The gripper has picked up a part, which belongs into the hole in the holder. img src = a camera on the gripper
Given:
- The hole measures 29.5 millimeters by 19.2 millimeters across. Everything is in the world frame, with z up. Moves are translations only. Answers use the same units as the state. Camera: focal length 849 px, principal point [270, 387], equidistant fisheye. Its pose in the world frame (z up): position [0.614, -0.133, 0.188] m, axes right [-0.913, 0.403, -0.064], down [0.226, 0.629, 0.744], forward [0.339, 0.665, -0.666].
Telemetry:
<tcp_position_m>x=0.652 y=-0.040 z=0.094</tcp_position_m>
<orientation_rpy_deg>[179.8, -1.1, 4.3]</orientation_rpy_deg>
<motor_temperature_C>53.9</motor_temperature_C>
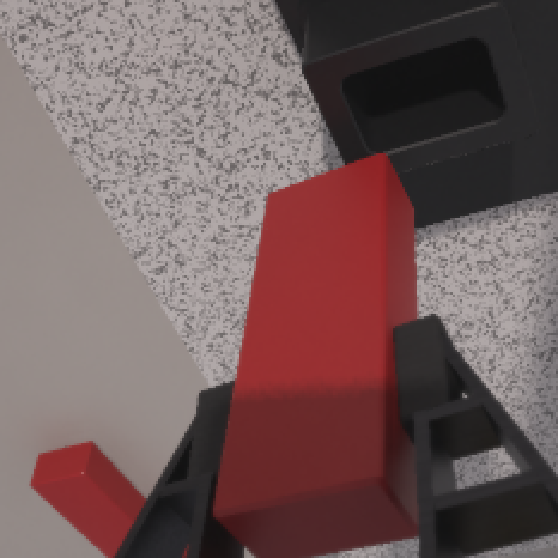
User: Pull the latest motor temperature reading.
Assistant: 53.9 C
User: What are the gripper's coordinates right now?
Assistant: x=0.652 y=-0.040 z=0.094
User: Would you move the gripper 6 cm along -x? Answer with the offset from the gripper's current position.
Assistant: x=-0.060 y=0.000 z=0.000
